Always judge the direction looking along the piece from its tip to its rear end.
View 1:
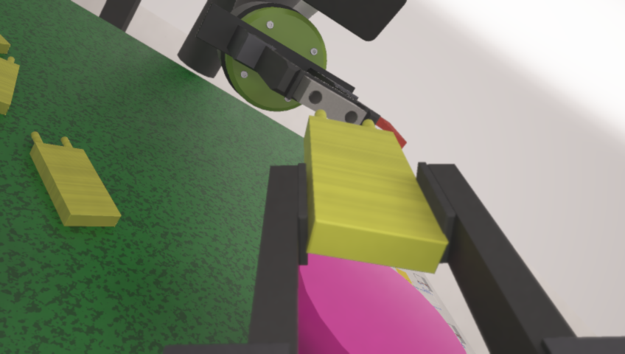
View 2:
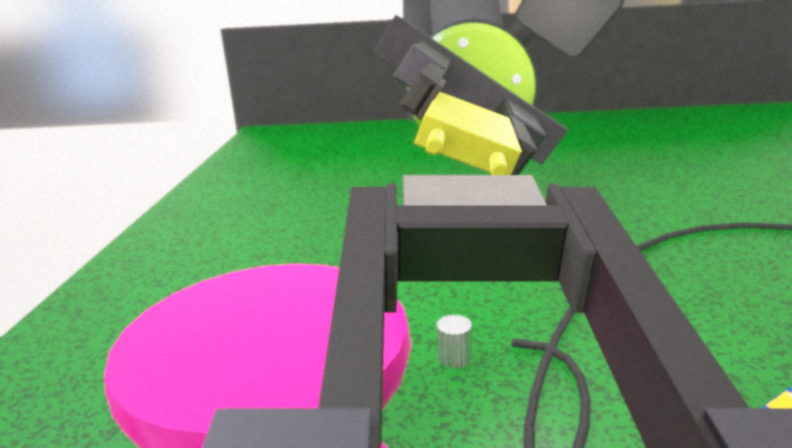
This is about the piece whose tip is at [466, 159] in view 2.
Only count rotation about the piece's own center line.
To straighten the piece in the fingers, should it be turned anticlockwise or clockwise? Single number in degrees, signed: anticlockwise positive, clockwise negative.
-13
